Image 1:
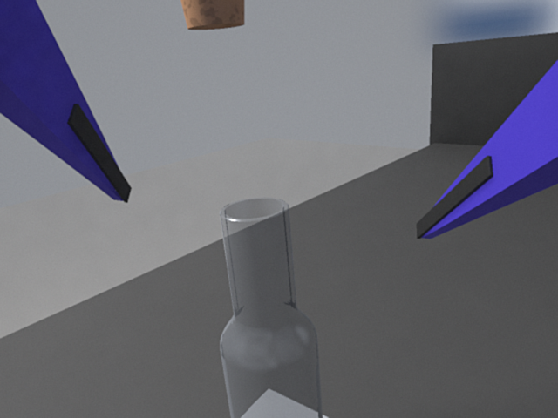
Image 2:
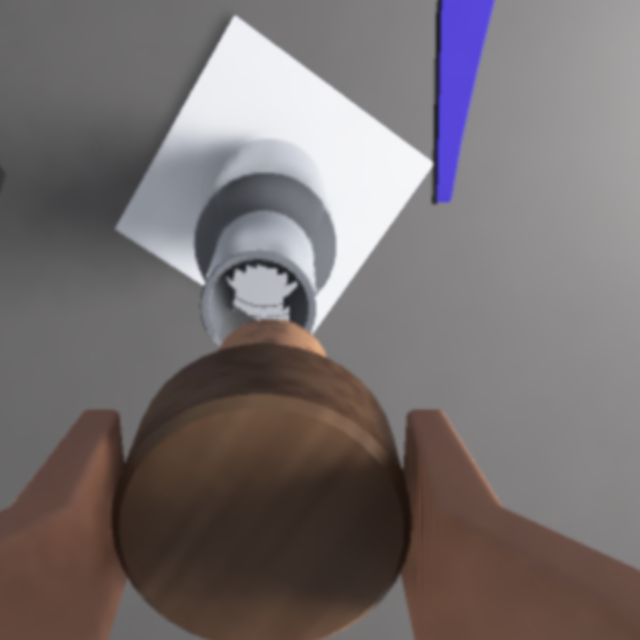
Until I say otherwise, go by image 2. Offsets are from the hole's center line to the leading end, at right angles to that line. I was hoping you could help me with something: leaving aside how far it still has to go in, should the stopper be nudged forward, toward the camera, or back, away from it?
back
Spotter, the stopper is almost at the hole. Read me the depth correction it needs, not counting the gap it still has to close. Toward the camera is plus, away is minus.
-9.8 mm
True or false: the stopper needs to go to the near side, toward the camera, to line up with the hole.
False
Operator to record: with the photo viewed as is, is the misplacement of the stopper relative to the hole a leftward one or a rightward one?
Rightward
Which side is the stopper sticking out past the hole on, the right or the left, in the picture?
right
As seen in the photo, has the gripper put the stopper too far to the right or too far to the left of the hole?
It has put it too far to the right.
